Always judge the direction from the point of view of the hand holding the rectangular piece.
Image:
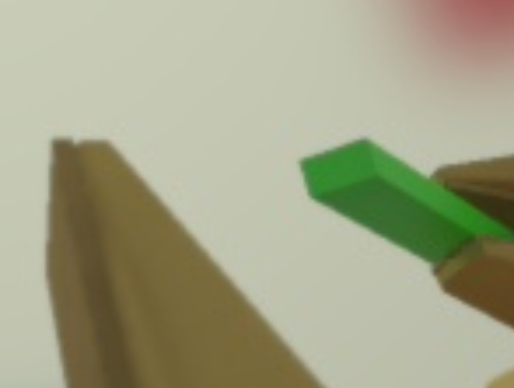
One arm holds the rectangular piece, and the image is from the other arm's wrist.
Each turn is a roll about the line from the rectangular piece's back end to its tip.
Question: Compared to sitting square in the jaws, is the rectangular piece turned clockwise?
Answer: No
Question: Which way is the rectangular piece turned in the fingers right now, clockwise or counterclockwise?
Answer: Counterclockwise
